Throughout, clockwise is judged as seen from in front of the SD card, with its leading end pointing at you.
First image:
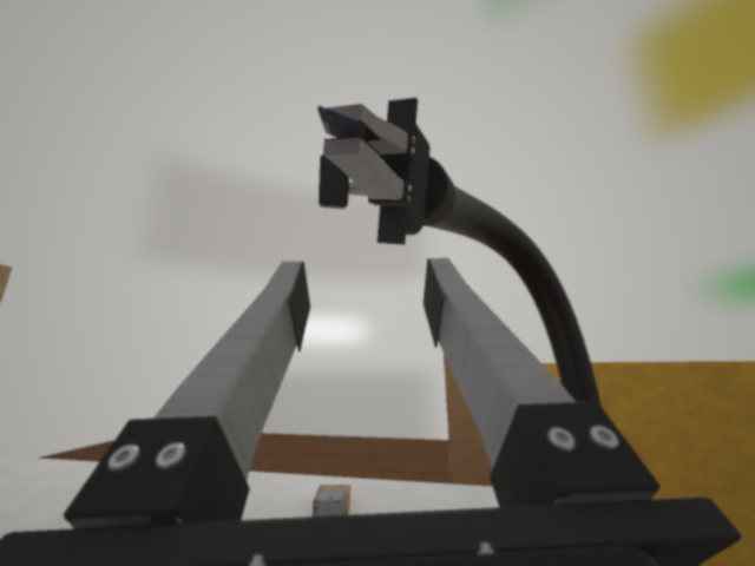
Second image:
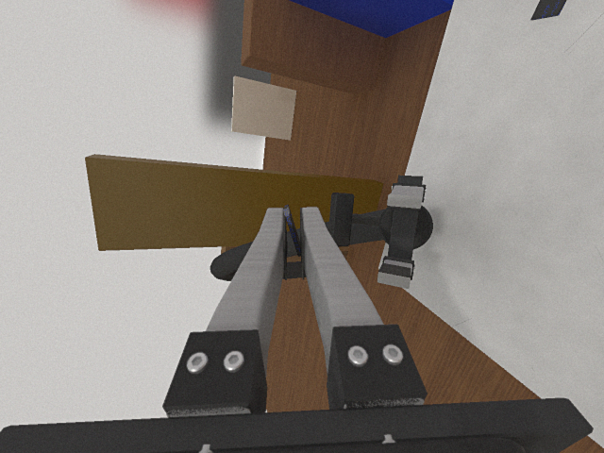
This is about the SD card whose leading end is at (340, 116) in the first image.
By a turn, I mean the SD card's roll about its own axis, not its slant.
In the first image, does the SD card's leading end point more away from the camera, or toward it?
toward
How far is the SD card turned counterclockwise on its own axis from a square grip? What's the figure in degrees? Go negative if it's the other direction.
-16
